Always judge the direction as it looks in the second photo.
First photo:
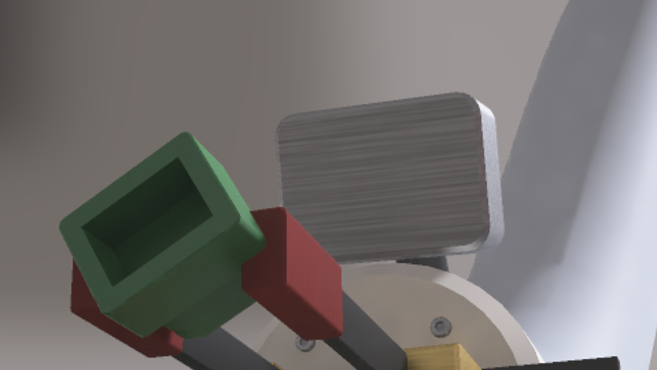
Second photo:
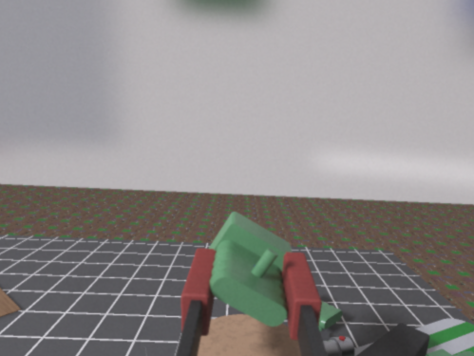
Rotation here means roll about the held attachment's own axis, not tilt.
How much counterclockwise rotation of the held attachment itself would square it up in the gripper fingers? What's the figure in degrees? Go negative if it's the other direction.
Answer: +29
